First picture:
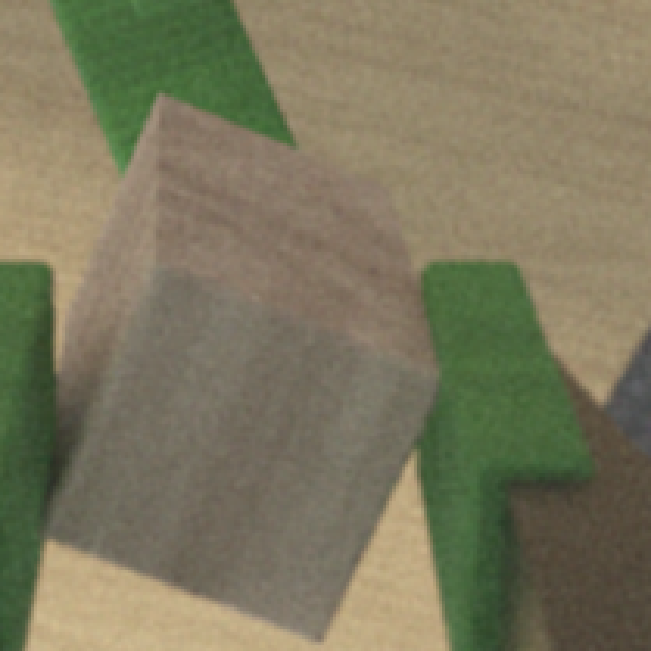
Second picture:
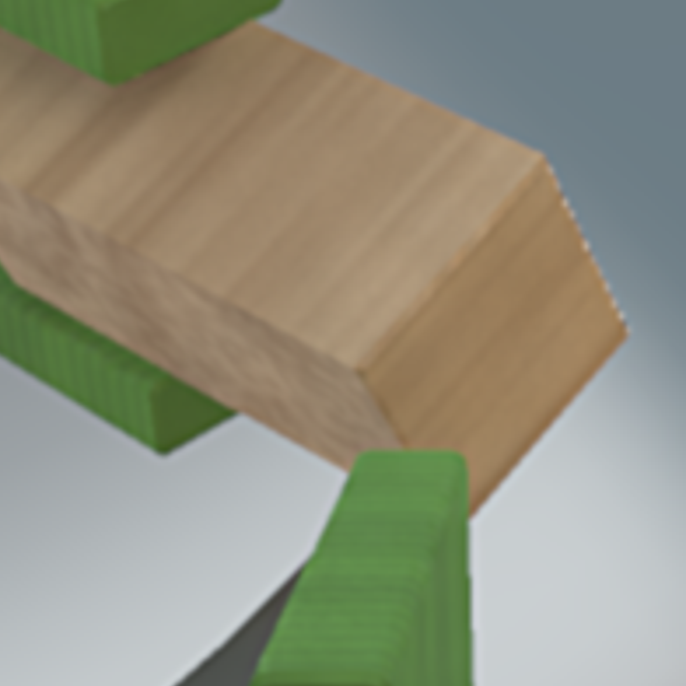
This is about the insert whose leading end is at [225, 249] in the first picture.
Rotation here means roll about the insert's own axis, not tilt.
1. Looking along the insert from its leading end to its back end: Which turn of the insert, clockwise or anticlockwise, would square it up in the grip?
clockwise
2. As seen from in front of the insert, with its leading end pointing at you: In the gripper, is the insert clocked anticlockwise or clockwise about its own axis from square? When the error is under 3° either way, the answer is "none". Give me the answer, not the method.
anticlockwise
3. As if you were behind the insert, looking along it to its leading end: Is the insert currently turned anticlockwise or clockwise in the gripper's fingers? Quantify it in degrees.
clockwise, 23°
